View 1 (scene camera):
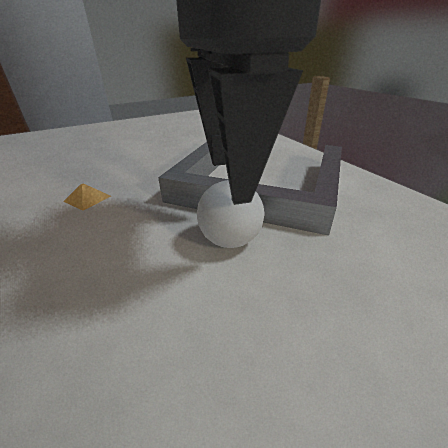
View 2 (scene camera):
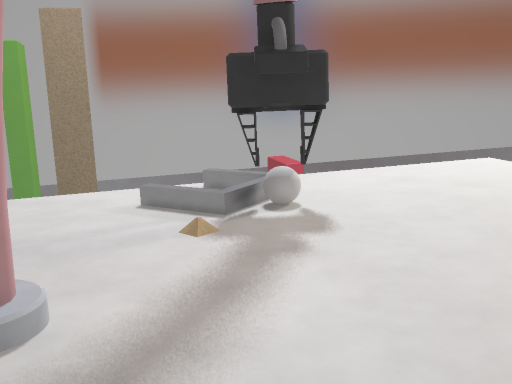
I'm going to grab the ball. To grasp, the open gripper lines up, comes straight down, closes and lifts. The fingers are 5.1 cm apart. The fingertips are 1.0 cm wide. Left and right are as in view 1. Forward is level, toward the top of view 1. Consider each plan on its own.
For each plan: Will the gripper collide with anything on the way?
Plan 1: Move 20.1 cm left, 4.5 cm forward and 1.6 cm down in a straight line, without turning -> No.
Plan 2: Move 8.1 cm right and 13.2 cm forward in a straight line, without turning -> No.
